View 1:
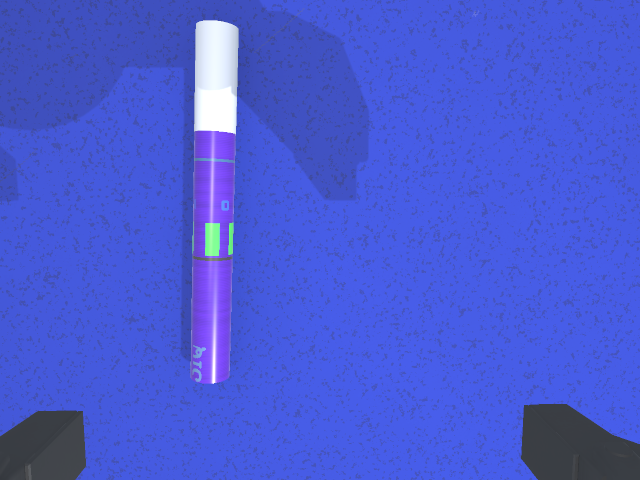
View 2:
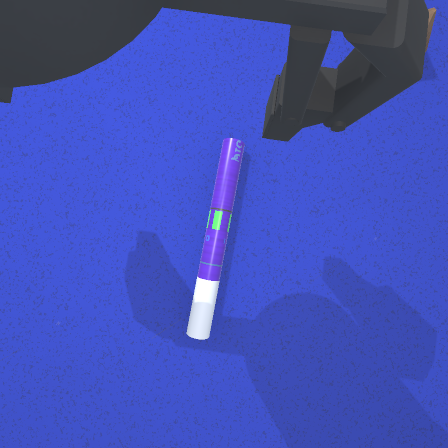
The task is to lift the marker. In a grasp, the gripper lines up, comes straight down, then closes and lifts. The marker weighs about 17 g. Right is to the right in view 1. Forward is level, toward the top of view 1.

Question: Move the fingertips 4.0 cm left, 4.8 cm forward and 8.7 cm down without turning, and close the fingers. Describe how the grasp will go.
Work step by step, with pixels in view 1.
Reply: Open fingertips: (79, 213) and (336, 213)
Their height above the table: 0.4 cm
Way in: clear.
The fingers overlap it by 1.2 cm from their tips.
Width at the pads: 1.5 cm
Once gripped, the pads press on it head-on.
Weight: about 17 g
Center of mass: (213, 208), 0.2 cm horizontally from the middle of where it's gripped
The pads can hold that.
Answer: It's held firmly, and lifts cleanly.
